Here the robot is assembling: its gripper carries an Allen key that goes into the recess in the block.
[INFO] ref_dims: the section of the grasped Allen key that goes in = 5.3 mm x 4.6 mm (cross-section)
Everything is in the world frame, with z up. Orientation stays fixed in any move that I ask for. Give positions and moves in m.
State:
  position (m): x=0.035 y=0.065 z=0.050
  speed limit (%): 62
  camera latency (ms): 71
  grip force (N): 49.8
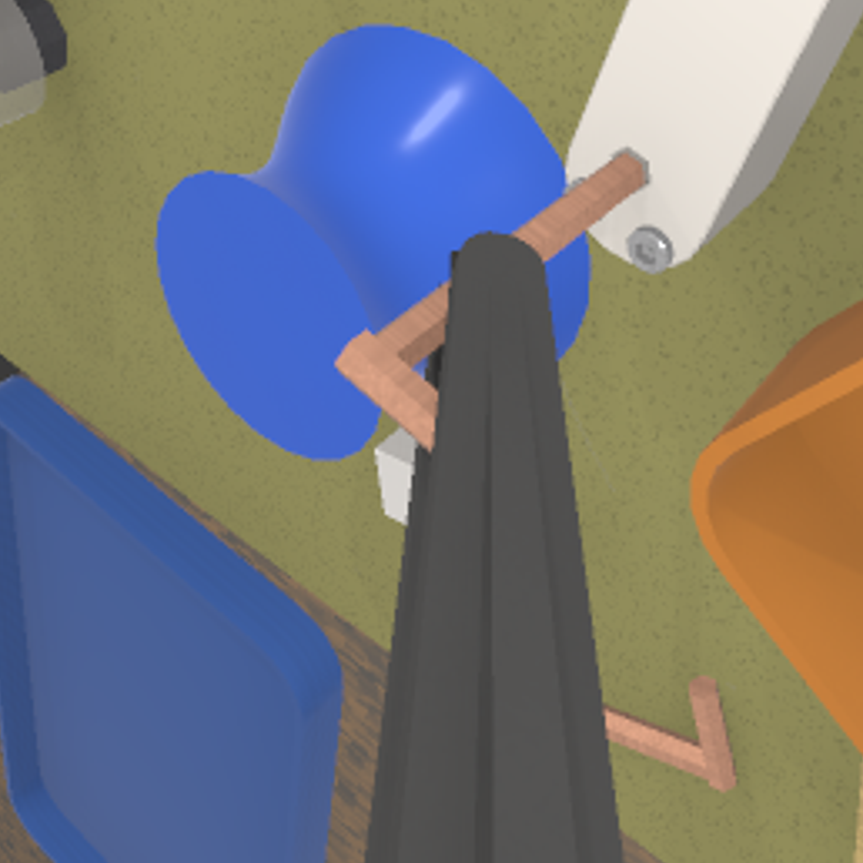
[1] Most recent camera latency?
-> 71 ms
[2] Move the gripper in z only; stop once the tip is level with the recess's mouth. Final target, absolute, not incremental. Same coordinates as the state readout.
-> x=0.035 y=0.065 z=0.050
